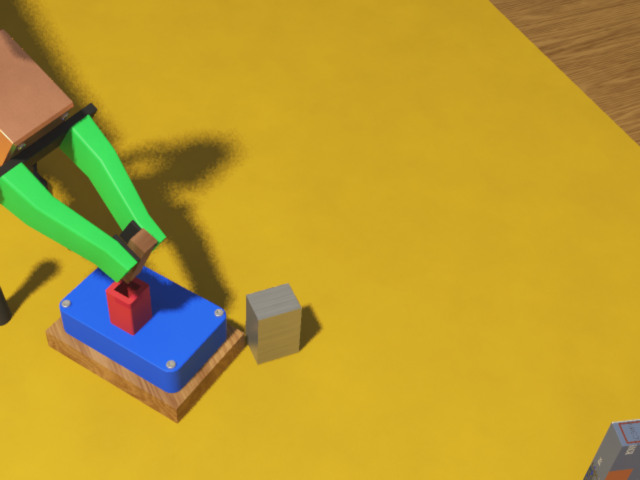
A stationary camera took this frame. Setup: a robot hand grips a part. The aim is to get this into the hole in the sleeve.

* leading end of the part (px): (127, 272)
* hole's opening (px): (127, 287)
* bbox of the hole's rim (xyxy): [113, 277, 141, 298]
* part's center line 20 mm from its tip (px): (134, 258)
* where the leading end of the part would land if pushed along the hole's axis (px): (129, 286)
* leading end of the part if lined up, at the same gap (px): (125, 273)

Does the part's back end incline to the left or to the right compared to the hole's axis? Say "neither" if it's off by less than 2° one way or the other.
right

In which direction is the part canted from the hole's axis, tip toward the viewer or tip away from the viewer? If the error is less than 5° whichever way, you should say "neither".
away

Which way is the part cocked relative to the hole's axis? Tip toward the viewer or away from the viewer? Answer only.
away

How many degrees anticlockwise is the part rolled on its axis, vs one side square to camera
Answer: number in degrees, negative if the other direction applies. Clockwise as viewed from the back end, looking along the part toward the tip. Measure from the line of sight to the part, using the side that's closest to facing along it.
-18

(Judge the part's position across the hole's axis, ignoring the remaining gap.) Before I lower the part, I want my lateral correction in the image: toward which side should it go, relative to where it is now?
The left.

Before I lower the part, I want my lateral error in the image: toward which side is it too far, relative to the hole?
The right.
